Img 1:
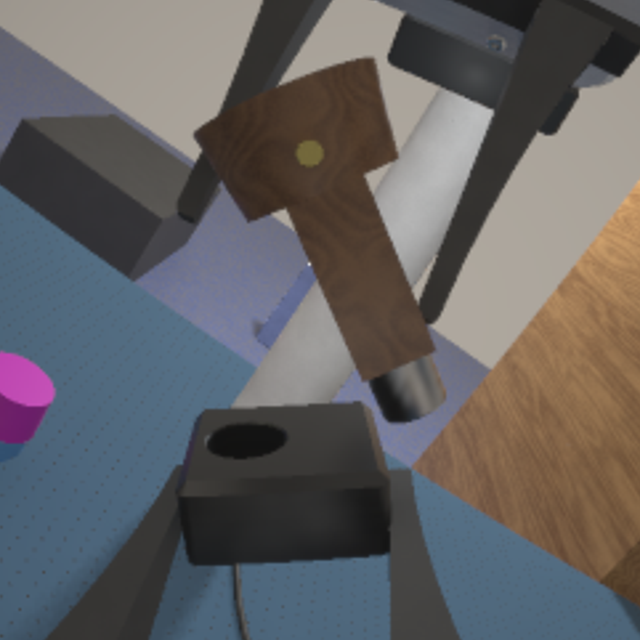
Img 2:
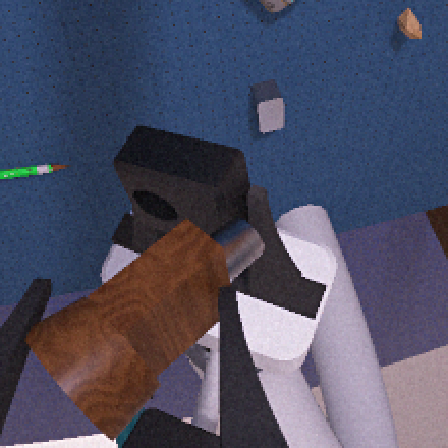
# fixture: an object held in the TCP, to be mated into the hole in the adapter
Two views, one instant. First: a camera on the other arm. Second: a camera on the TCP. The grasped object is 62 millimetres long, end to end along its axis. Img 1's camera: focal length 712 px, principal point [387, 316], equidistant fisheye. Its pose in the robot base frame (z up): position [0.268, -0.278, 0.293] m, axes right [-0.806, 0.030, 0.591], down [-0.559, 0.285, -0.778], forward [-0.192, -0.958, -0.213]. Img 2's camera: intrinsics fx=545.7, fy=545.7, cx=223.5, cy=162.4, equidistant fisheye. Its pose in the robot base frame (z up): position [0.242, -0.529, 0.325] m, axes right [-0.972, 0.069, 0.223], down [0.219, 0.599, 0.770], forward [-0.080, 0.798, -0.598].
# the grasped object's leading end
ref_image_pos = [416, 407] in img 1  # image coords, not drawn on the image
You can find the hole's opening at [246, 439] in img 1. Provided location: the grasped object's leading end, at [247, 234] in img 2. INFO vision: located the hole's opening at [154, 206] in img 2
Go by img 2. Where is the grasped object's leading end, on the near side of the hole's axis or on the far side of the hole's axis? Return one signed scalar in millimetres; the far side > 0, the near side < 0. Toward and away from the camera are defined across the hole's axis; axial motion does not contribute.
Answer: -17.8

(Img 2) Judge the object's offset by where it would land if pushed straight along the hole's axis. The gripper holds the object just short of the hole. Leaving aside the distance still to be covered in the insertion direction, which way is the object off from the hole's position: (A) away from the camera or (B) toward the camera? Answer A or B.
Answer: B

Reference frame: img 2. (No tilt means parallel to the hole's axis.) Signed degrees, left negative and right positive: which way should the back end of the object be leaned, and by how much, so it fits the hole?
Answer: +21°

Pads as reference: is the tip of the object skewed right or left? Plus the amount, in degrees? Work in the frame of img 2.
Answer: 45 degrees right

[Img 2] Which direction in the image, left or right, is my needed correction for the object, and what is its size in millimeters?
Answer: Left, 26.9 mm

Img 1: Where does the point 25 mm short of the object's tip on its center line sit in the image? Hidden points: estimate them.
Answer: [364, 287]

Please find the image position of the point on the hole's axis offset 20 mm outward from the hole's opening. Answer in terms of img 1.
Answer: [236, 334]

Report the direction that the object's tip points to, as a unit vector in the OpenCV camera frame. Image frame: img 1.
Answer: [0.38, 0.90, 0.23]

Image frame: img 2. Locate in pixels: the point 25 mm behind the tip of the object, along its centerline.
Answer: [178, 294]

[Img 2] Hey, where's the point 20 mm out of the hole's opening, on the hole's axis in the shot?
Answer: [122, 261]

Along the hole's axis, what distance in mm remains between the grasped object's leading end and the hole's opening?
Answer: 2.4 mm

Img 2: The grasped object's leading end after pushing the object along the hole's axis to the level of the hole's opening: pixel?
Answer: [251, 227]

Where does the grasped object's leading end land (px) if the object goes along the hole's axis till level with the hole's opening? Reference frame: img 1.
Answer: [416, 418]
